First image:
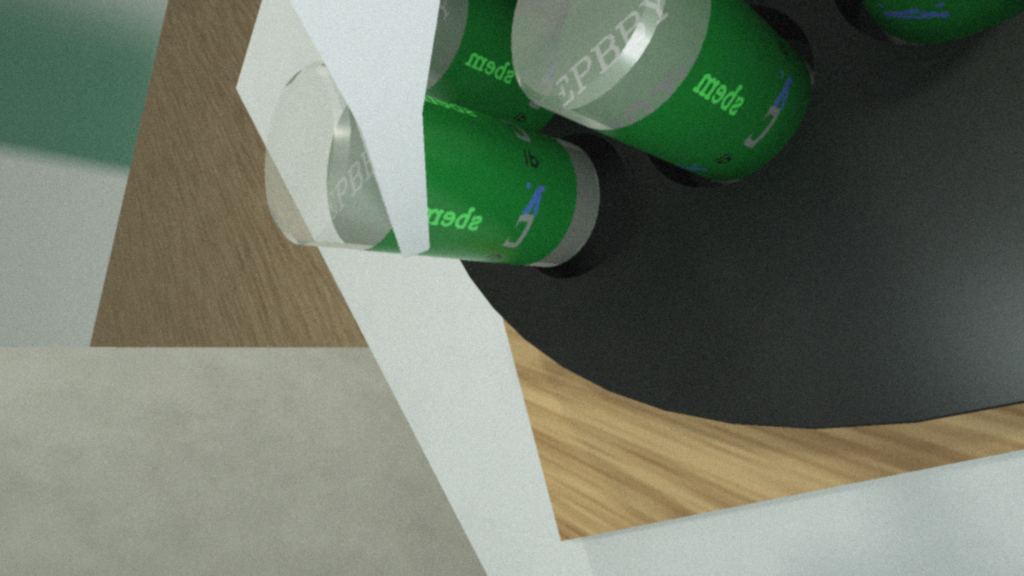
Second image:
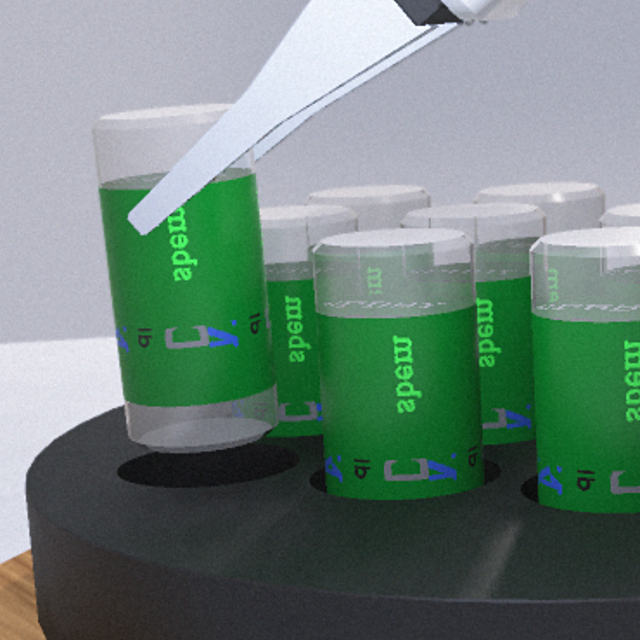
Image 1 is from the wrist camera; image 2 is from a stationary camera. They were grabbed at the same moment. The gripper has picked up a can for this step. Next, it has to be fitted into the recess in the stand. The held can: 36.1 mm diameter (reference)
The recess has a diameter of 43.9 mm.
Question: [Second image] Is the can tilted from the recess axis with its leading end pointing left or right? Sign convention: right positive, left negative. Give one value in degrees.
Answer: 2

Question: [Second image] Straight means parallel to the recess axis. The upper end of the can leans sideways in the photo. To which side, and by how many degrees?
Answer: Left, 2°

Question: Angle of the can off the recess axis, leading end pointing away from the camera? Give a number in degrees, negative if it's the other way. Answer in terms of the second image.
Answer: 1

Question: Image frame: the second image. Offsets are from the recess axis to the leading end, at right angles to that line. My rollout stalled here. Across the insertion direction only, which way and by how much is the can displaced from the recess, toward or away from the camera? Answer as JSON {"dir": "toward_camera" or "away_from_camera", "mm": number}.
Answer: {"dir": "toward_camera", "mm": 1.7}
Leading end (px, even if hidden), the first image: [553, 205]
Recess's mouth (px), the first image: [567, 206]
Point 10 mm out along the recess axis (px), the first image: [545, 200]
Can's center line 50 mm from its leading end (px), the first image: [408, 175]
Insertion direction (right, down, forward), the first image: [0.72, 0.07, 0.69]
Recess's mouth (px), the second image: [208, 464]
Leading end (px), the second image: [205, 434]
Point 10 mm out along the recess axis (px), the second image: [205, 423]
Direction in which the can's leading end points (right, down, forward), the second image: [0.08, 0.97, 0.25]
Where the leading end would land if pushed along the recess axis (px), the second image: [207, 465]
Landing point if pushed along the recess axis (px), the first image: [570, 209]

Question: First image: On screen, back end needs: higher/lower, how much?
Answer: Higher, 2°

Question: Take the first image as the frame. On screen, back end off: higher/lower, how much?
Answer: Lower, 2°
